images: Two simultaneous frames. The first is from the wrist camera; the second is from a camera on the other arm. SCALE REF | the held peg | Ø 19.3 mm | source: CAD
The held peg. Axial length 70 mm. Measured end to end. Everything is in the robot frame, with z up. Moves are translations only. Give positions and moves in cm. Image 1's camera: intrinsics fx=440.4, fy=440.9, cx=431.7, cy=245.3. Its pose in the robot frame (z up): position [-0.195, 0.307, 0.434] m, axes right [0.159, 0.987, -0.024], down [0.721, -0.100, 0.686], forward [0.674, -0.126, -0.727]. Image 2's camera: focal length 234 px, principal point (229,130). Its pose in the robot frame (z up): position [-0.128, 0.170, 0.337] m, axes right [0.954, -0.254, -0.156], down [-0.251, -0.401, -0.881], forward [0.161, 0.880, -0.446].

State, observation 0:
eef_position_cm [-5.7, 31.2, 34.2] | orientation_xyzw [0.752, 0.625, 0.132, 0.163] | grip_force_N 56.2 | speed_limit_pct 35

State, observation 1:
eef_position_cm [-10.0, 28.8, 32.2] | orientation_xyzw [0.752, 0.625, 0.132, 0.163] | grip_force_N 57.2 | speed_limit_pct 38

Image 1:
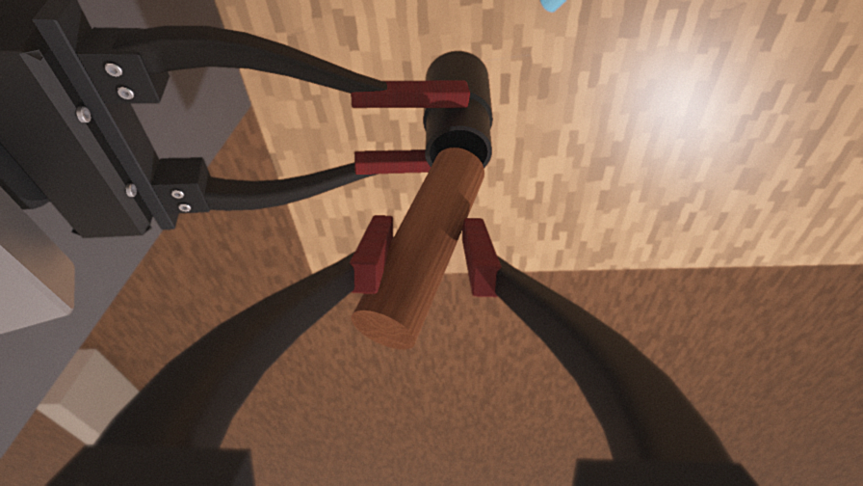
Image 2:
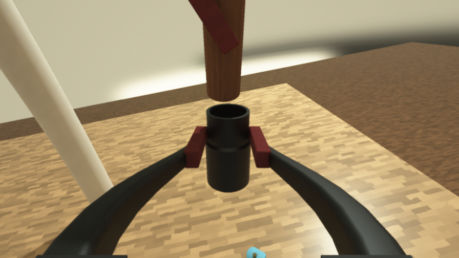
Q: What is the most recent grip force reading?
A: 57.2 N
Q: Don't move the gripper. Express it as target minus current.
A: [0.0, 0.0, 0.0]
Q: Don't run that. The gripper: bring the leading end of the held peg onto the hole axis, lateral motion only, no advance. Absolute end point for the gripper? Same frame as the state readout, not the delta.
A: [-9.7, 28.8, 32.2]
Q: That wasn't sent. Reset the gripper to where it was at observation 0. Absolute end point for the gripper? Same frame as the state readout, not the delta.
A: [-5.7, 31.2, 34.2]
